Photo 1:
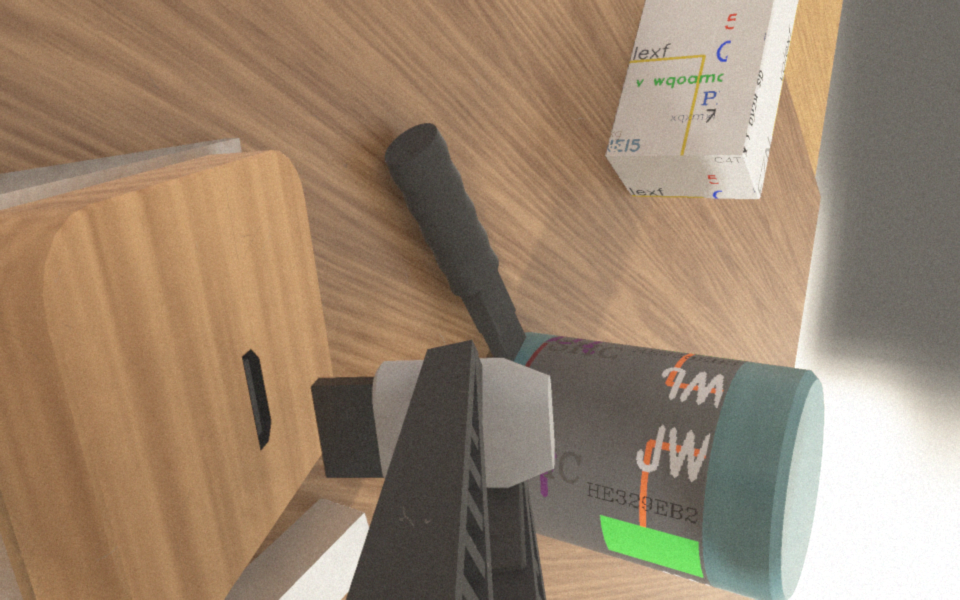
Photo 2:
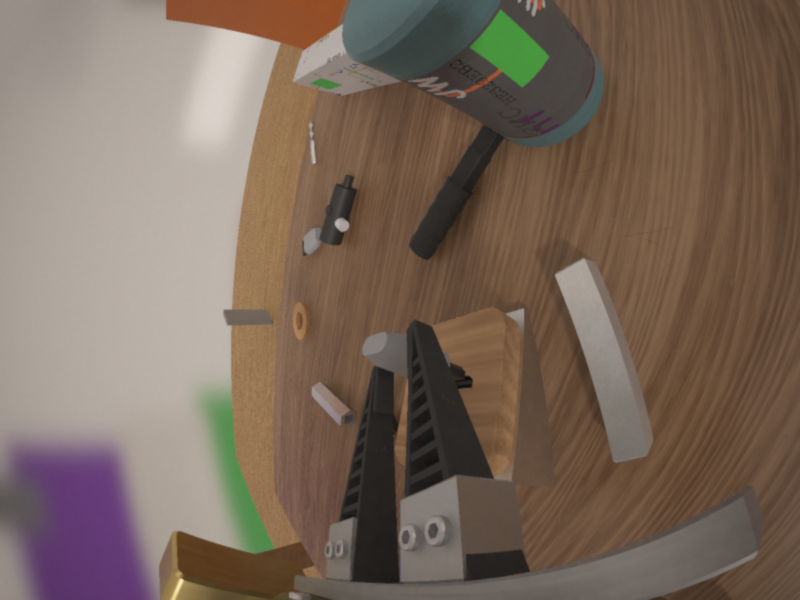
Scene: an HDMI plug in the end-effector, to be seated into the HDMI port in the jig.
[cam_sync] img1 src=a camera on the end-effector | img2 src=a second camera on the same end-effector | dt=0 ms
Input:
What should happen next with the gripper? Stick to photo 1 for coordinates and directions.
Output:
Shift the HDMI plug 4.0 mm up in the image and 2.1 mm closer to the camera. Then push it straight in.
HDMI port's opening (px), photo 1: (258, 397)
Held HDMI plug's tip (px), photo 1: (322, 425)
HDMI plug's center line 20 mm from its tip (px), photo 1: (464, 423)
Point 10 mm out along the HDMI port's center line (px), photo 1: (327, 396)
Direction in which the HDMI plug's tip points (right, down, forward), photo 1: [-0.99, 0.04, 0.16]
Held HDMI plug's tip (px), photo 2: (450, 375)
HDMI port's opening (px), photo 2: (458, 382)
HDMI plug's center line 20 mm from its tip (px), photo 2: (405, 357)
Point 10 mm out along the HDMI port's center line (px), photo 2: (438, 375)
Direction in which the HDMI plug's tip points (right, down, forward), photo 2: [0.78, 0.41, 0.48]
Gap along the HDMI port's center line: 8.7 mm
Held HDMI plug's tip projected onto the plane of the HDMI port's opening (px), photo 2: (467, 381)
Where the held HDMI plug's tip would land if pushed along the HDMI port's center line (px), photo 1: (264, 426)
